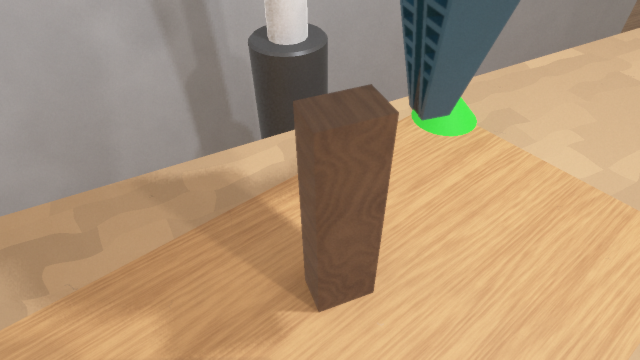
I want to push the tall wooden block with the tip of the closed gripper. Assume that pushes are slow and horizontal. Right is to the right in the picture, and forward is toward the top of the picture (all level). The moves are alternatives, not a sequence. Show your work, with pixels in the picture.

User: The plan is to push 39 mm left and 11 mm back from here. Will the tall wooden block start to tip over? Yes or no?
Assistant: Center of mass: (341, 215)
Path: (429, 110) to (336, 127)
The push is 115 mm up, and the edge of the base is 17 mm past the center of mass.
Tipping takes table friction over about 0.1, and most tables have more.
Answer: Yes

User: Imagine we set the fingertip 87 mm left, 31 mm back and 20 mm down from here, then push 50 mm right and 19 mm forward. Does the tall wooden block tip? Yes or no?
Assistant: Center of mass: (341, 215)
Path: (216, 197) to (340, 164)
The push is 95 mm up, and the edge of the base is 17 mm past the center of mass.
Tipping takes table friction over about 0.2, and most tables have more.
Answer: Yes
